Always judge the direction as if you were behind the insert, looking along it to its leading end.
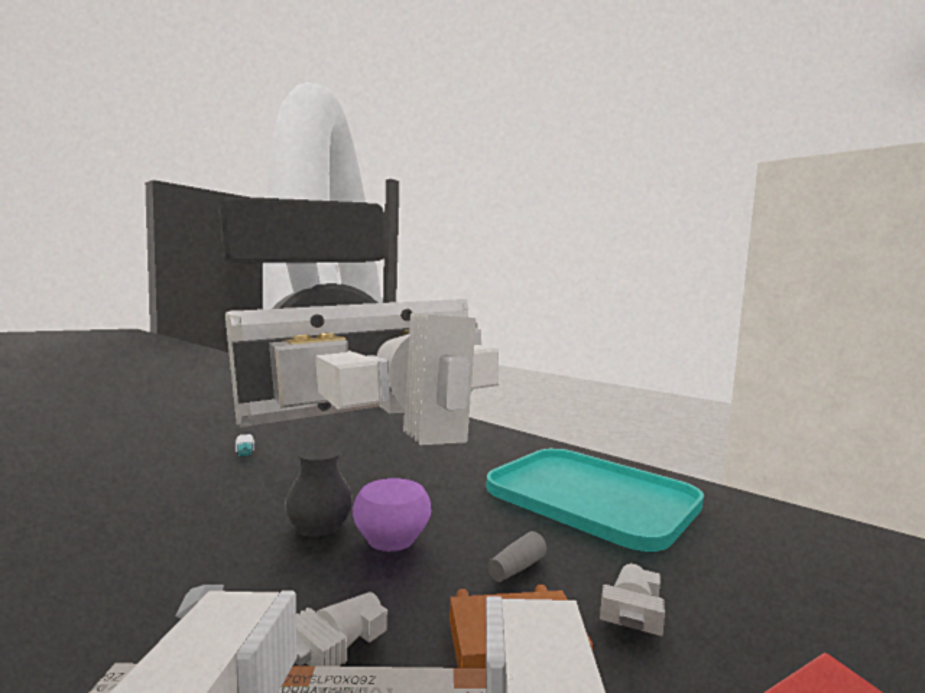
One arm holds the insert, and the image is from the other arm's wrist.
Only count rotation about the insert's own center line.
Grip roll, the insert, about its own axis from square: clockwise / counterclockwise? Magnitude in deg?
7° counterclockwise
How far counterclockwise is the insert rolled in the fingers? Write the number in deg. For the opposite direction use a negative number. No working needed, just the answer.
7
